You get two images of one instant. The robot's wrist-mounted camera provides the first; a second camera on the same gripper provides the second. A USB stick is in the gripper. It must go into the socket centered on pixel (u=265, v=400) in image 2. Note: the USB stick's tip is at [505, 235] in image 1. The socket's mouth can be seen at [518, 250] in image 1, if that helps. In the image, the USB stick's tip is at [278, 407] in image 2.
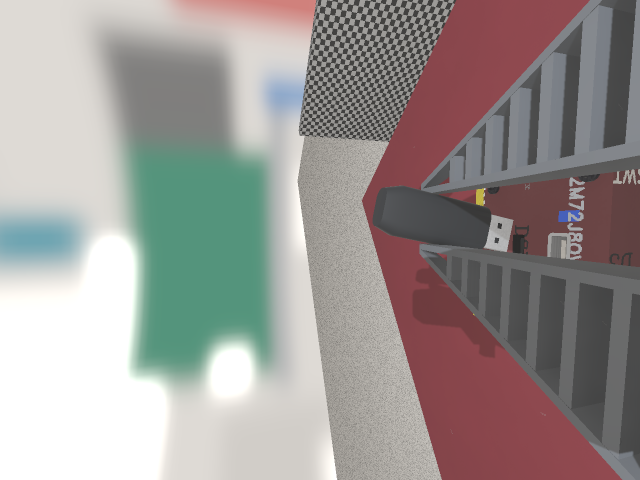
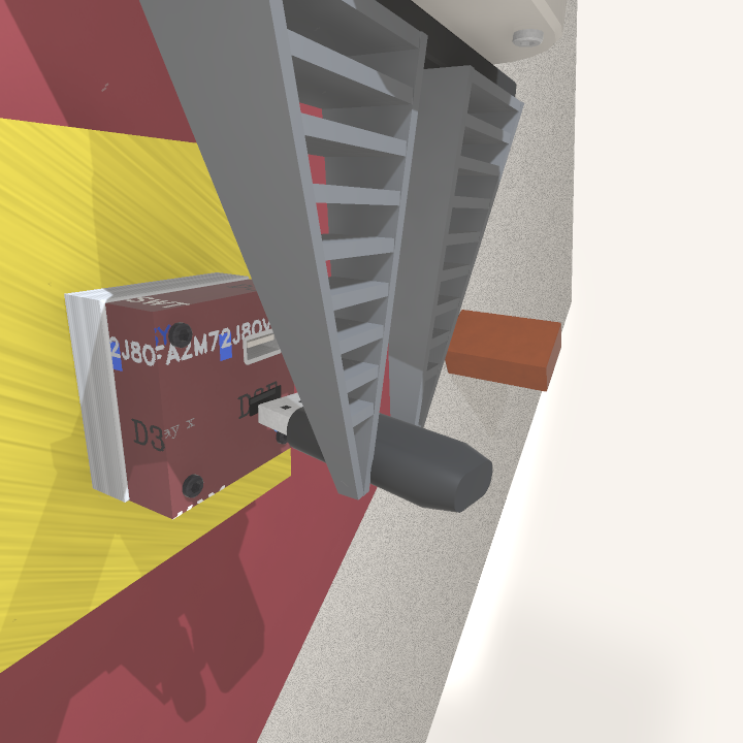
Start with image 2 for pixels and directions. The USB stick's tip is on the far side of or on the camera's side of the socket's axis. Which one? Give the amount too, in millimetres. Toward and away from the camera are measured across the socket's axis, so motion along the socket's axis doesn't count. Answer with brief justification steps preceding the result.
Image 2: tip at [278, 407], socket at [265, 400]
Image 1: tip at [505, 235], socket at [518, 250]
Let g be the gap along the axis, d the offset away from image 2's camera, and s the offset downward in image 2
s ≈ 0.8 mm
In image 2 it looks 3.2 mm out along the axis: 0.79 g + 0.61 d = 3.2
In image 1 it looks -5.6 mm across the axis (down is positive): 0.82 d - 0.57 s = -5.6
Solving: g = 8.9 mm, d = -6.3 mm
Answer: camera's side, 6.3 mm
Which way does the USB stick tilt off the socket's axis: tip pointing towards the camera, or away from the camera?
away
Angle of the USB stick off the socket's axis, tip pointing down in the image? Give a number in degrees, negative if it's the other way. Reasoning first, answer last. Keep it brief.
Tip at [278, 407]
50 mm back along its center line: [464, 481]
If it were straight, that would be at [487, 461]
The difference has a component of 23.8 px down in the image
At about 5.52 px/mm, that's 23.8 / 5.52 = 4.3 mm
Its tail end leans asin(4.3 / 50) = 5° that way, so its tip points up in the image
Answer: -5
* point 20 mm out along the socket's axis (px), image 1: [475, 251]
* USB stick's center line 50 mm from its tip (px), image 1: [384, 208]
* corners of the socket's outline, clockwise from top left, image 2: [248, 398], [281, 384], [281, 401], [249, 417]
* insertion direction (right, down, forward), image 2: [-0.87, -0.18, 0.46]
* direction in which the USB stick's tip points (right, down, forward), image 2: [-0.76, -0.22, 0.61]
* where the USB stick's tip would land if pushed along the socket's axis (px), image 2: [249, 399]
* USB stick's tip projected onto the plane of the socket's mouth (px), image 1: [524, 235]
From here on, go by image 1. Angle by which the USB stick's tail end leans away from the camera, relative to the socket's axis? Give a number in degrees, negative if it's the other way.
-1
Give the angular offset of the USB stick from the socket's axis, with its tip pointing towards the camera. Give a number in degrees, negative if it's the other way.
-1
